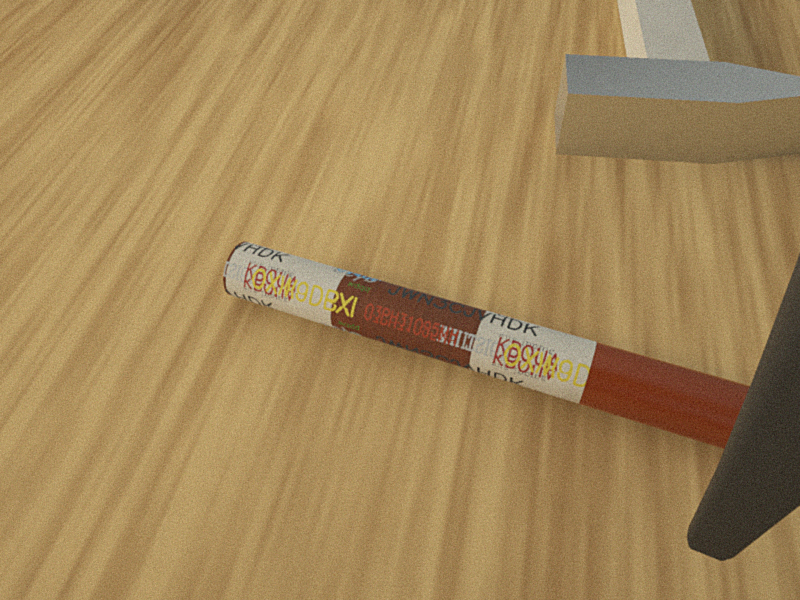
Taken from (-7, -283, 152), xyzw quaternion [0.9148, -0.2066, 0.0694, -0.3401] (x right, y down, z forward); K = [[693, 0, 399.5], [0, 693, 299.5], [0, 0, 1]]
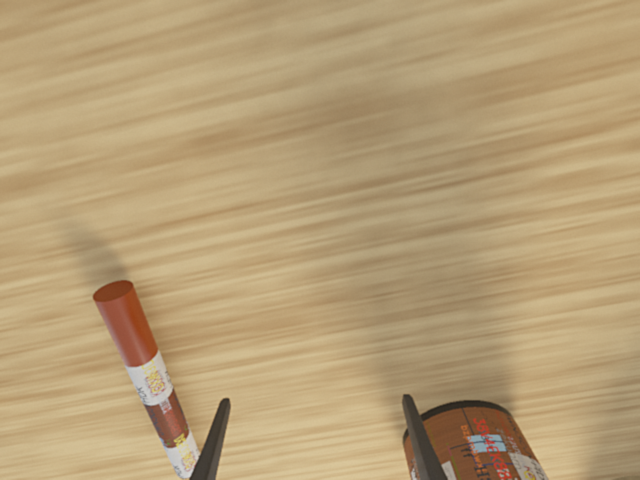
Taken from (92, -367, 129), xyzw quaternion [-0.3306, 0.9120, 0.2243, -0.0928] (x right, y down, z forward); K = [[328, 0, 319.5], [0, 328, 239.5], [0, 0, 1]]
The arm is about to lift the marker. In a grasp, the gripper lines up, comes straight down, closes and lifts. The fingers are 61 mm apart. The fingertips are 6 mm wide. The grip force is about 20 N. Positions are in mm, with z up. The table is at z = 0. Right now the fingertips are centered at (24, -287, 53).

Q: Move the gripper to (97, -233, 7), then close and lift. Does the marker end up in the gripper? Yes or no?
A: Yes

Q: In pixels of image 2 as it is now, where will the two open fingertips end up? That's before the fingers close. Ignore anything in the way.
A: (52, 307) and (185, 305)

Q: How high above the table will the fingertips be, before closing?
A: 7 mm

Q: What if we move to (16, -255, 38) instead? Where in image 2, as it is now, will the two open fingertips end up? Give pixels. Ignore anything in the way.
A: (213, 416) and (353, 412)

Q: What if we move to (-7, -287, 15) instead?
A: (301, 358) and (427, 355)
